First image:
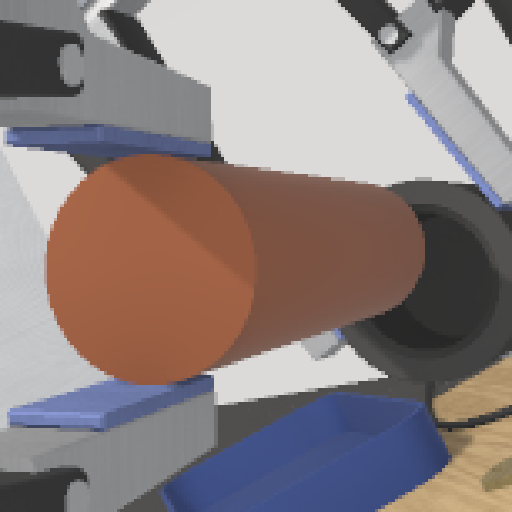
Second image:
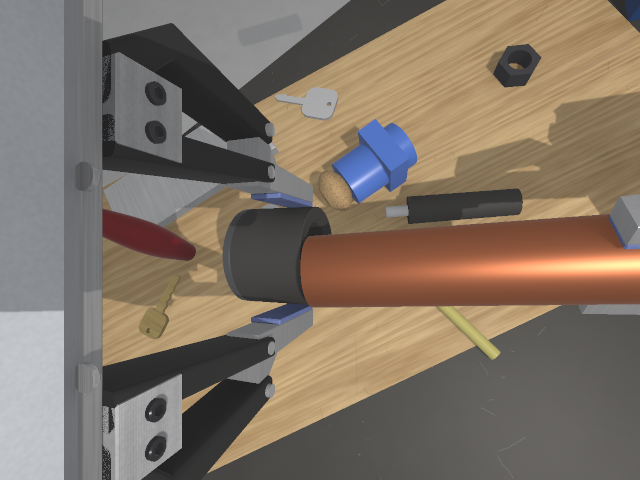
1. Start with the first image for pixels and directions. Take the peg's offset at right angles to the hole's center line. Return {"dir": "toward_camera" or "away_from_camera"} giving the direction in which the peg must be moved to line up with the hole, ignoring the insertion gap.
{"dir": "toward_camera"}
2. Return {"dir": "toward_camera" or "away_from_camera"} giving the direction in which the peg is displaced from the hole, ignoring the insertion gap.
{"dir": "away_from_camera"}
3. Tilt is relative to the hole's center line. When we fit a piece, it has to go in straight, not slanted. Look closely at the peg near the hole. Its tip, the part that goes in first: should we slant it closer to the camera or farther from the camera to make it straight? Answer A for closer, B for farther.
A
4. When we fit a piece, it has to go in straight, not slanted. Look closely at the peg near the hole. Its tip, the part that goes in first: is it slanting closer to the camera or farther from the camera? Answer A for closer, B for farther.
B
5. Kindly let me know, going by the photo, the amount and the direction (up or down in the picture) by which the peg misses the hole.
Up, 9.6 mm
